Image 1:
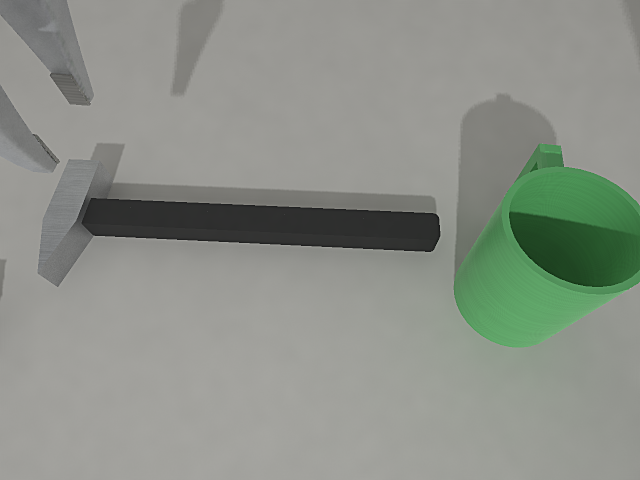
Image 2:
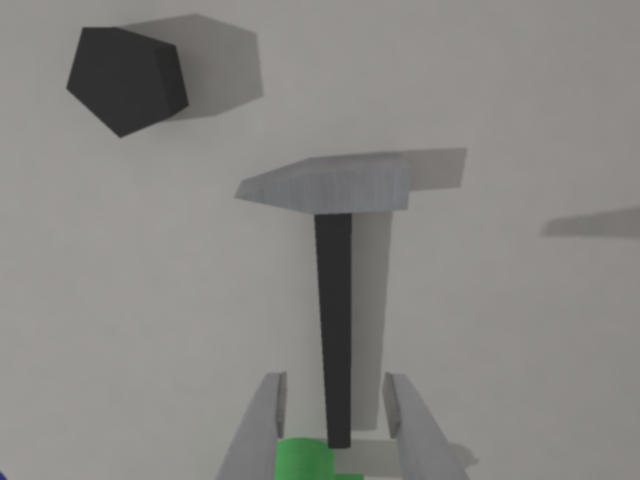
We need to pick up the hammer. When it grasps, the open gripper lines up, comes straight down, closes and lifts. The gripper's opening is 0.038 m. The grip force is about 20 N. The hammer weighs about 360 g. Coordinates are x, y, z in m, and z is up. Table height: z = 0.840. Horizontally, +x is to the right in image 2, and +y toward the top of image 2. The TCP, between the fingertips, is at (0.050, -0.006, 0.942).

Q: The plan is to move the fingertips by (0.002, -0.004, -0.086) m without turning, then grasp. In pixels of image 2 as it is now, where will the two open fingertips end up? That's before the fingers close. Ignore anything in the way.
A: (300, 262) and (362, 263)

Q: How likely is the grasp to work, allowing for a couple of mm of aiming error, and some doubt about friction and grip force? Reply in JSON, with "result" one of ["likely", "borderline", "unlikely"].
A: {"result": "borderline"}

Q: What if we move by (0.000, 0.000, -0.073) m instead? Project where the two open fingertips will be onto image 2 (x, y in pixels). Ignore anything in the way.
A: (295, 269) and (362, 270)

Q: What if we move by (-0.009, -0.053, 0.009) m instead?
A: (272, 473) and (356, 473)

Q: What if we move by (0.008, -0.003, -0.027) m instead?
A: (308, 334) and (390, 334)

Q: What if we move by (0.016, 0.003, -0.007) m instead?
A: (326, 359) and (419, 360)
